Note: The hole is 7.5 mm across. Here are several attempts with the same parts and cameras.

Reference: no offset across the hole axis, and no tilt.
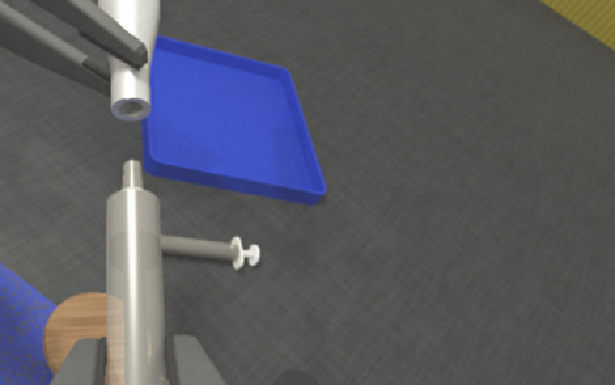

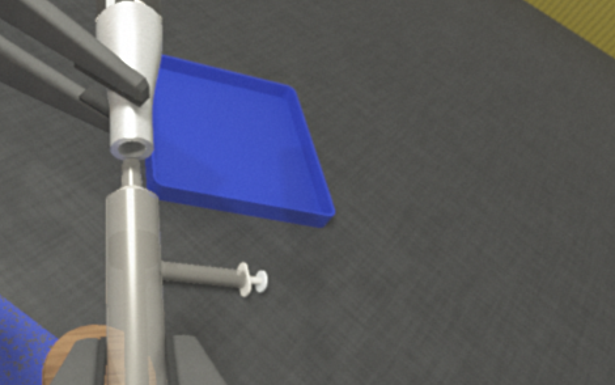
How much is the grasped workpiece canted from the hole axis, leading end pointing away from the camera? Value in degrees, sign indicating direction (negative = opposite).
-3
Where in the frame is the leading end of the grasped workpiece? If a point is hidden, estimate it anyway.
(131, 162)

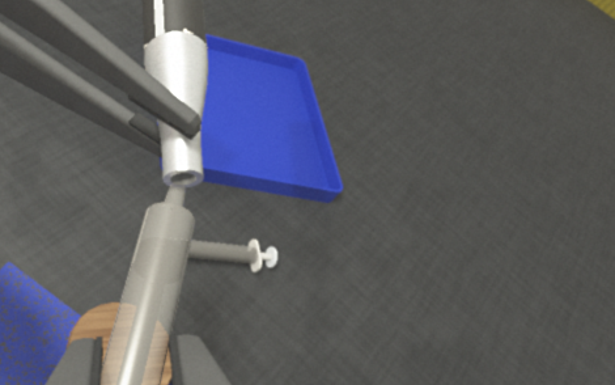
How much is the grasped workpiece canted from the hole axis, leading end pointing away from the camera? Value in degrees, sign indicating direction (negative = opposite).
16
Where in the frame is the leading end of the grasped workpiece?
(178, 187)

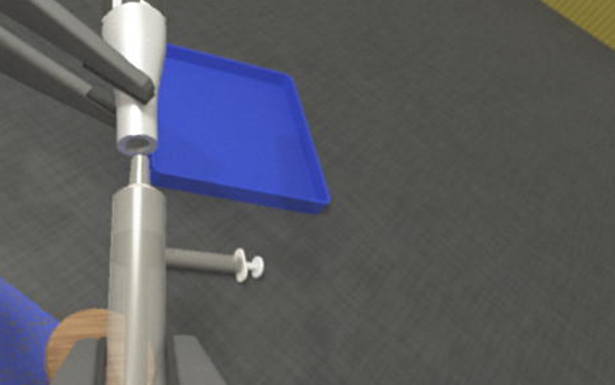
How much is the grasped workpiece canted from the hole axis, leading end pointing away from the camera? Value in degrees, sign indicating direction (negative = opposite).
-3
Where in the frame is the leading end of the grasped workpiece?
(140, 159)

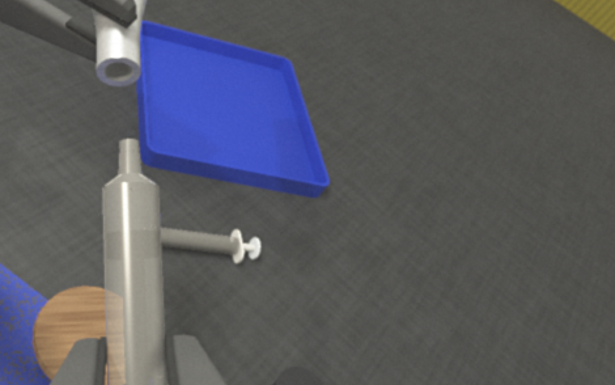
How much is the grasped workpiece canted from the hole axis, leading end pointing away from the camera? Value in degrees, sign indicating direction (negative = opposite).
-19
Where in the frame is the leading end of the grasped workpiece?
(129, 141)

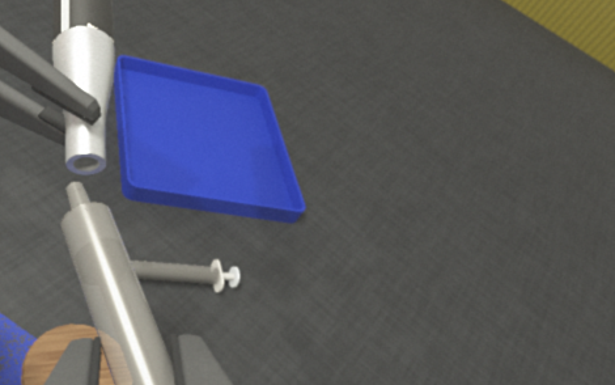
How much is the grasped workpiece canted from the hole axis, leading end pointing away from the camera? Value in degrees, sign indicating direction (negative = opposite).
9
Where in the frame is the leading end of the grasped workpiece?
(74, 187)
